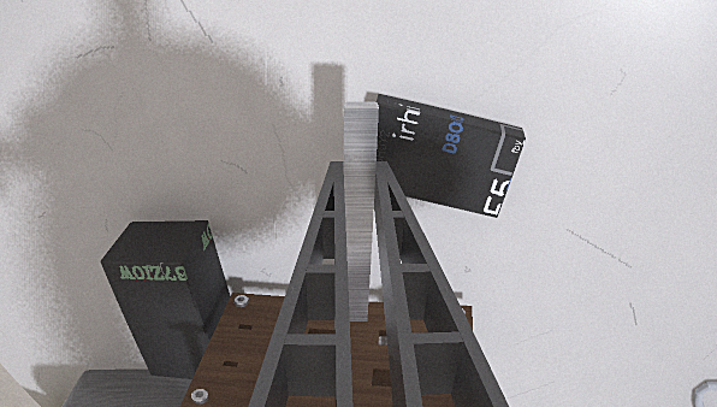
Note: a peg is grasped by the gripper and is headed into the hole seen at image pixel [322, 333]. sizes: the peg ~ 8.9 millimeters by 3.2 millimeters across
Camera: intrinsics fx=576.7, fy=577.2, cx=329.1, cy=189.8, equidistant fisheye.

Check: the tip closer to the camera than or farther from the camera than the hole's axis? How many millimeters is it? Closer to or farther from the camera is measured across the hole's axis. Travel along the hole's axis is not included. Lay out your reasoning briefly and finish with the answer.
Tip at (354, 319), hole at (322, 333)
Gap along the axis ≈ 7.9 mm
Pushed straight in, it lands at (354, 335)
Its miss has a component of 5.1 px closer to the camera
Scale that way ≈ 1.97 px/mm
Offset = 5.1 / 1.97 = 2.6 mm
=> 2.6 mm closer
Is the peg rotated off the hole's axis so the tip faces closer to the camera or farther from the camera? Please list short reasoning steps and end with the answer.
If it were straight, the peg would be seen about 47° from end-on
It's seen about 44° from end-on
Its back end leans 47 - 44 = 3° closer to the camera, so its tip points farther from the camera
=> Farther
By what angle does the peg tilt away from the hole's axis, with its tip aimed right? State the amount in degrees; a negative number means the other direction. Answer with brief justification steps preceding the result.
Tip at (354, 319)
50 mm back along its center line: (358, 197)
If it were straight, that would be at (346, 192)
The difference has a component of 11.1 px right
At about 3.46 px/mm, that's 11.1 / 3.46 = 3.2 mm
Its back end leans asin(3.2 / 50) = 4° that way, so its tip points left
=> -4
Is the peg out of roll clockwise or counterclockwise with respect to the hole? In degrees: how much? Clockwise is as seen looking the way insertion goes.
10 deg counterclockwise
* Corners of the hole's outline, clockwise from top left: (309, 328), (337, 330), (335, 338), (306, 336)
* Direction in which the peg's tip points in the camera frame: [0.00, 0.84, 0.55]
